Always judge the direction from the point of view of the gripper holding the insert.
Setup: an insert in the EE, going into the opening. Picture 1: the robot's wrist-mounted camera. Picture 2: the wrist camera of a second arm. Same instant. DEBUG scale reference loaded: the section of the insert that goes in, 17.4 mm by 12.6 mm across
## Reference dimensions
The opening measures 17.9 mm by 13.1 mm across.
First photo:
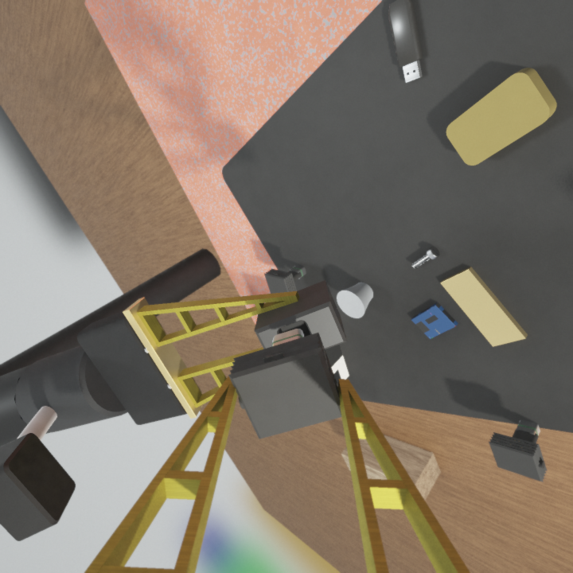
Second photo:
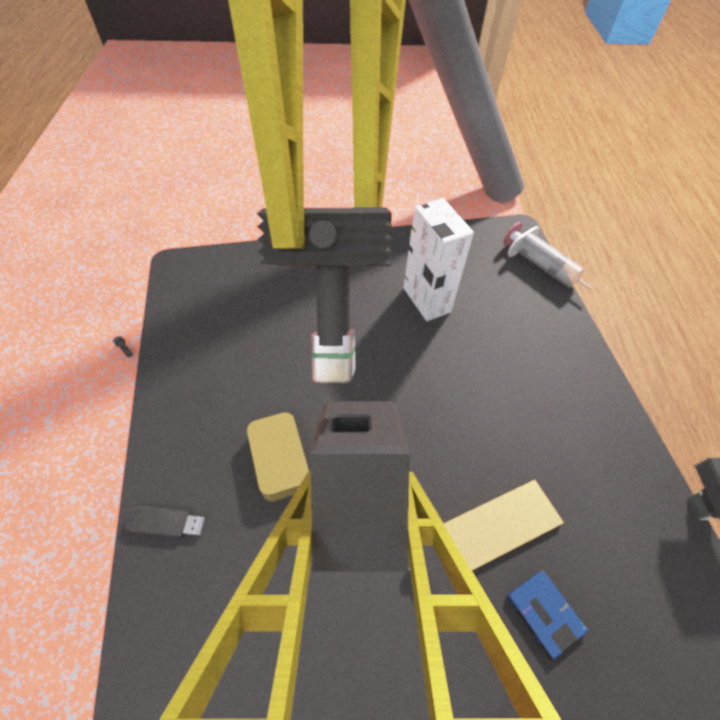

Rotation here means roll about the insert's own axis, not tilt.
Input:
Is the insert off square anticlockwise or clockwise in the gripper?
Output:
Anticlockwise
